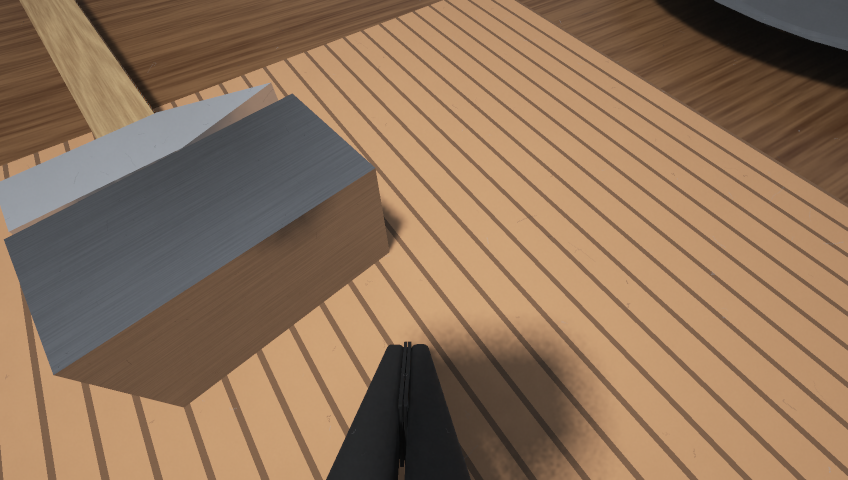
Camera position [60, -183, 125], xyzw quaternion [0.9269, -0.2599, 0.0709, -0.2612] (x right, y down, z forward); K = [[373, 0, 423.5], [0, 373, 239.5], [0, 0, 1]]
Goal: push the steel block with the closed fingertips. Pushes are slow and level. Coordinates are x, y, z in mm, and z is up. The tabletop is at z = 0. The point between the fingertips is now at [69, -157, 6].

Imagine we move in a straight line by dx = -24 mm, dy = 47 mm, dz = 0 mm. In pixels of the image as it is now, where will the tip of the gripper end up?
[280, 285]

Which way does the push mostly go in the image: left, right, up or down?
left

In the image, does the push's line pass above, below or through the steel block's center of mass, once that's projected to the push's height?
Through it

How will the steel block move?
It slides along with almost no turn.

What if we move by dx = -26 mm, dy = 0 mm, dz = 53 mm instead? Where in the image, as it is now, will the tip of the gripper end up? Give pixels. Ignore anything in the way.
[262, 376]
